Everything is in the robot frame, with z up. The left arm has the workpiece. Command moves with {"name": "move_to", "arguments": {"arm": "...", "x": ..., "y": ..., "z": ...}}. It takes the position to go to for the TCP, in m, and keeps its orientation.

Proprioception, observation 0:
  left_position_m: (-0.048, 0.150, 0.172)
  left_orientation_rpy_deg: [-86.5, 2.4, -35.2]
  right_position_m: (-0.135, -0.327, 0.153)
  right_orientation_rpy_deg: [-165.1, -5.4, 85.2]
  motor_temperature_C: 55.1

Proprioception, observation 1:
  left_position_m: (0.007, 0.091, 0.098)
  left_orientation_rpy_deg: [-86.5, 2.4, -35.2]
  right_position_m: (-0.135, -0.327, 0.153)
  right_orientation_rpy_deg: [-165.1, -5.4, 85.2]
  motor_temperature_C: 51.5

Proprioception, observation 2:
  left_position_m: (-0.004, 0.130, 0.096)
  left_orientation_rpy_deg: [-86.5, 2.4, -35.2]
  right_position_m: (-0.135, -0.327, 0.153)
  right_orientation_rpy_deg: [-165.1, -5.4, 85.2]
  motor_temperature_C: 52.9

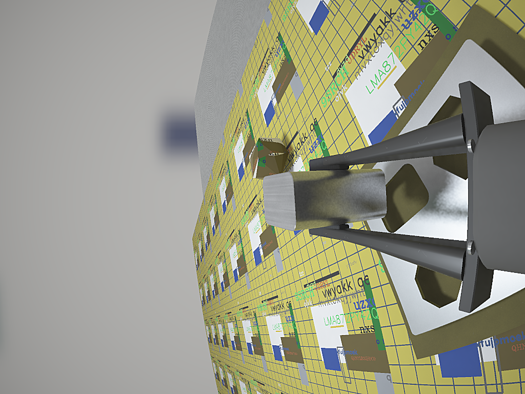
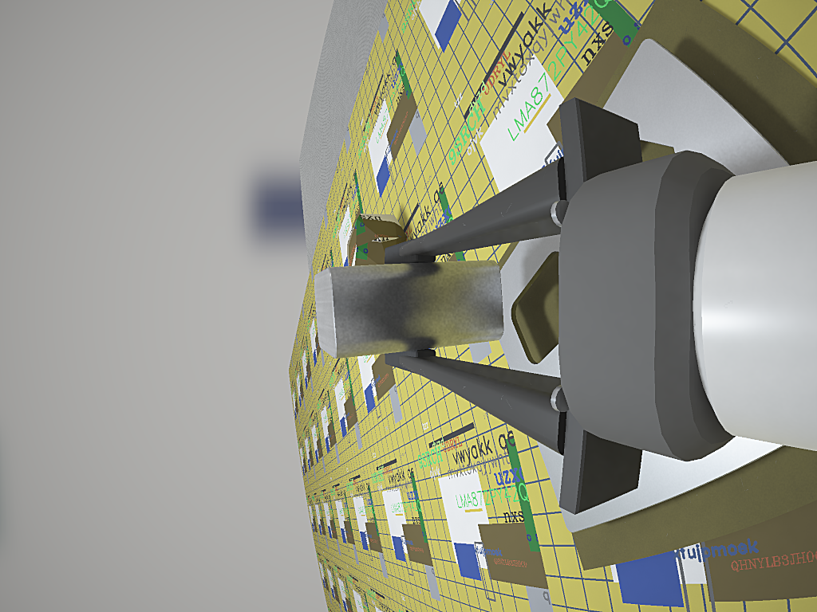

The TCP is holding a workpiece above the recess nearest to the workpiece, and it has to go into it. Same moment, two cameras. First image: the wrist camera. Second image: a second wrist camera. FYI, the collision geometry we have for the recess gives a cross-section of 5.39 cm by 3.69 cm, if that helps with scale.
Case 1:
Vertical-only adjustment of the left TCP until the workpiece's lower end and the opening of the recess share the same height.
{"name": "move_to", "arguments": {"arm": "left", "x": -0.004, "y": 0.130, "z": 0.057}}
